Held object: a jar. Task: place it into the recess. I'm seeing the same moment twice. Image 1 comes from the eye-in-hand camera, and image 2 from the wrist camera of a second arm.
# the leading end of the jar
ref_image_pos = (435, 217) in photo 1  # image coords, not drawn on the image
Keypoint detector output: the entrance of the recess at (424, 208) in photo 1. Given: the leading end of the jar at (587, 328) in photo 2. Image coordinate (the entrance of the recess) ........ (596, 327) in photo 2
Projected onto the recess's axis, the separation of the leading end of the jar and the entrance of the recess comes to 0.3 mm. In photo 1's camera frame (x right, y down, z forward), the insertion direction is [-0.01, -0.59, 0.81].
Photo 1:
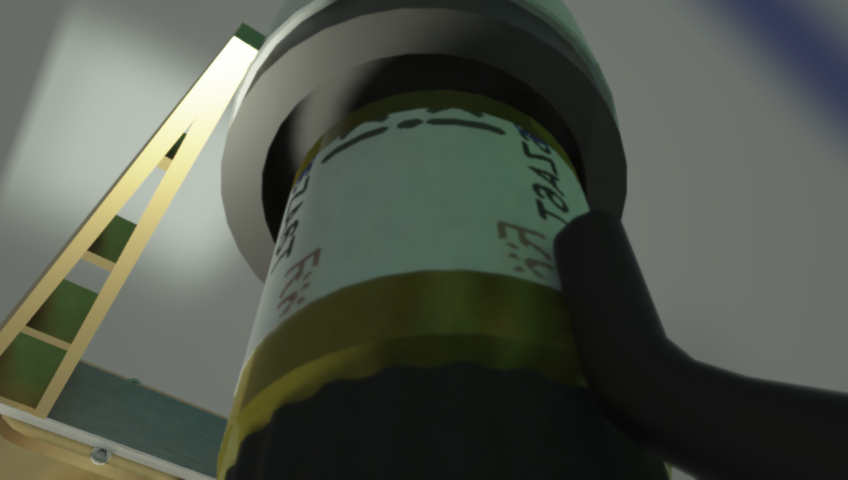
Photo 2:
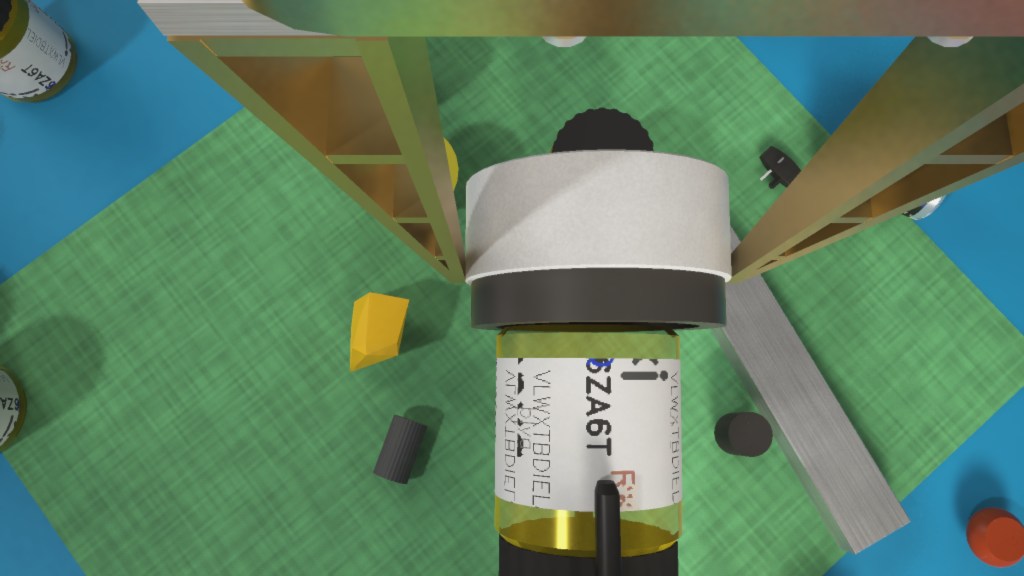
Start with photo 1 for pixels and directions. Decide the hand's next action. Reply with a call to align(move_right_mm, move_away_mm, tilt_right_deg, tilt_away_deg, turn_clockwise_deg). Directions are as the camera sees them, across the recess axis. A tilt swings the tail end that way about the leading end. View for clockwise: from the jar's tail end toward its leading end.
align(-1.8, -1.6, 0, 0, 0)
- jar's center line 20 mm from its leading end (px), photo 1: (438, 301)
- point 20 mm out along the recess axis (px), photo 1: (424, 290)
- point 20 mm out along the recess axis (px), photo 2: (597, 406)
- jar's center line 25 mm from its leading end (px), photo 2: (587, 427)
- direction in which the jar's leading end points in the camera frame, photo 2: [0.01, -0.99, 0.10]
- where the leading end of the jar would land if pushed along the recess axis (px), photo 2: (587, 327)
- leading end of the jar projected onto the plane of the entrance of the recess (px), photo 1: (435, 216)
